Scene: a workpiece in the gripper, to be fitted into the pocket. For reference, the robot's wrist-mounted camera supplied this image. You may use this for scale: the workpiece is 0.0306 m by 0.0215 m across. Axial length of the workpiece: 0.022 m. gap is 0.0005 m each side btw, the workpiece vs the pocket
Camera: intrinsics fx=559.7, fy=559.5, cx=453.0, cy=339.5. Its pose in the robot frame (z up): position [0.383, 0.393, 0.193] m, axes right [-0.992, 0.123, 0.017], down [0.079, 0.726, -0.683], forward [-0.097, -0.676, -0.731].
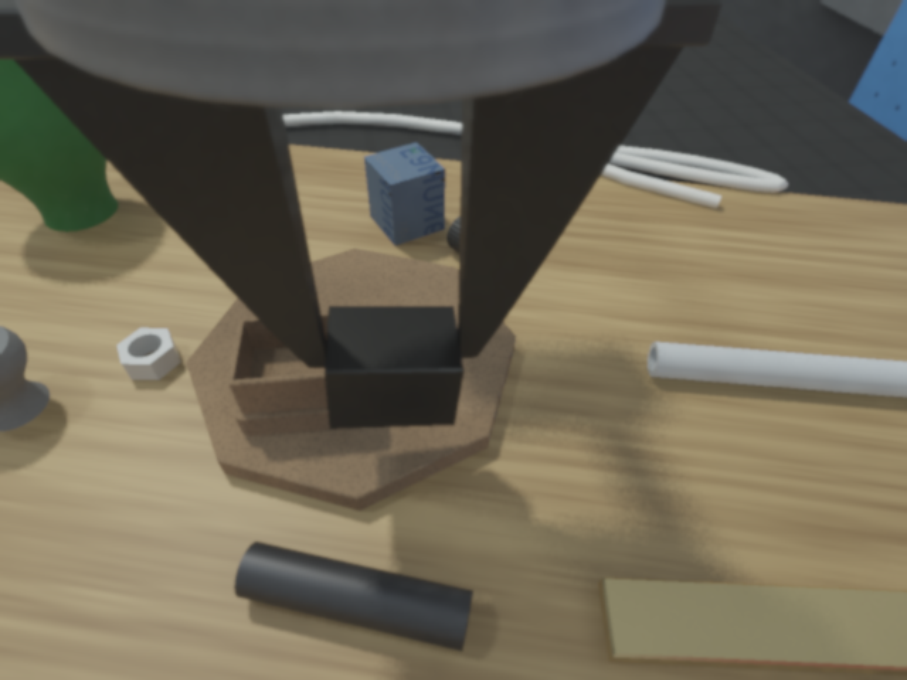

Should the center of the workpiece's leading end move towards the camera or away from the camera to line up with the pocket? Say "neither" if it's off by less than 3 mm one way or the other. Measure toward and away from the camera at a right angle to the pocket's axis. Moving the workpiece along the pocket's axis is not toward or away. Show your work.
Leading end at [391, 394], pocket at [295, 344]
Gap along the axis ≈ 2.5 mm
Pushed straight in, it lands at [392, 399]
Its miss has a component of 72.9 px towards the camera
Scale that way ≈ 2.76 px/mm
Offset = 72.9 / 2.76 = 26.4 mm
Answer: away

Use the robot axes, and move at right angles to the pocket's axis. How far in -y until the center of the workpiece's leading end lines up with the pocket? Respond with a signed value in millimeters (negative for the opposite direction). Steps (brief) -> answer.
Move right ≈ -22.6 mm, along [-0.99, -0.16, 0.00]
Move away from the camera ≈ 26.4 mm, along [0.16, -0.99, 0.00]
y: -22.6 × -0.16 + 26.4 × -0.99 = -22.5 mm
Answer: 22.5

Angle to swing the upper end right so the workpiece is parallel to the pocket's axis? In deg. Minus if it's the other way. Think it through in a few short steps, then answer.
Leading end at [391, 394]
20 mm back along its center line: [393, 340]
If it were straight, that would be at [386, 341]
The difference has a component of 7.3 px right
At about 4.29 px/mm, that's 7.3 / 4.29 = 1.7 mm
Its upper end leans asin(1.7 / 20) = 5° that way, so its leading end points left
Answer: -5

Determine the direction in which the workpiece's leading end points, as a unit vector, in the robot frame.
[0.08, 0.01, -1.00]

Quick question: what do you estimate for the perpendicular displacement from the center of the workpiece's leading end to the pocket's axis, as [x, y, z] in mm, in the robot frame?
[26.5, -22.5, 0.0]
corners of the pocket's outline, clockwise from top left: [243, 321], [351, 313], [351, 370], [232, 380]
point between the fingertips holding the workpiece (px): [394, 357]
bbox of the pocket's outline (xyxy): [232, 313, 351, 380]
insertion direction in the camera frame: [-0.02, 0.68, 0.73]
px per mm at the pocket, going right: 3.6
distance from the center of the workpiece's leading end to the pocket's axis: 34.8 mm
